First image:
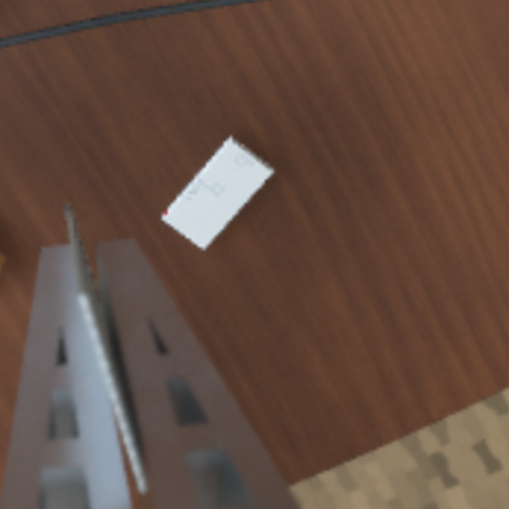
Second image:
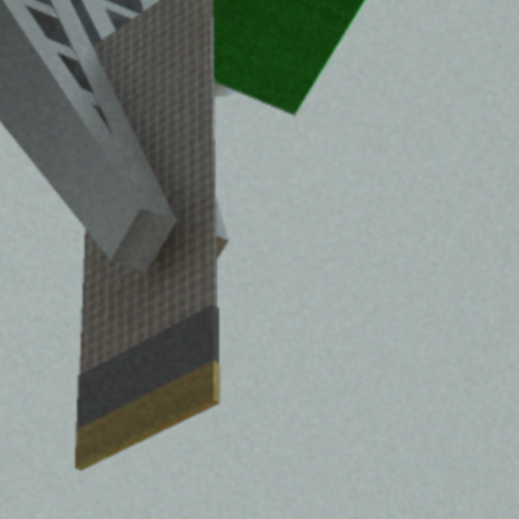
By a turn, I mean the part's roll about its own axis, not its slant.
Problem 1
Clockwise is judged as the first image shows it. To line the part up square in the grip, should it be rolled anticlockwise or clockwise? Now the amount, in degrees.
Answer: 13° clockwise
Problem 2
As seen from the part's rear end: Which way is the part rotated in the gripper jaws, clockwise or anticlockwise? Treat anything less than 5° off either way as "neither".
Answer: Anticlockwise
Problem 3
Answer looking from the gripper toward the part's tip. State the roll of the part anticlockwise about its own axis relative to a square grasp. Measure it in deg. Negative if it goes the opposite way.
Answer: +13
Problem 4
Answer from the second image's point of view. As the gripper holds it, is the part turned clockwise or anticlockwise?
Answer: Clockwise
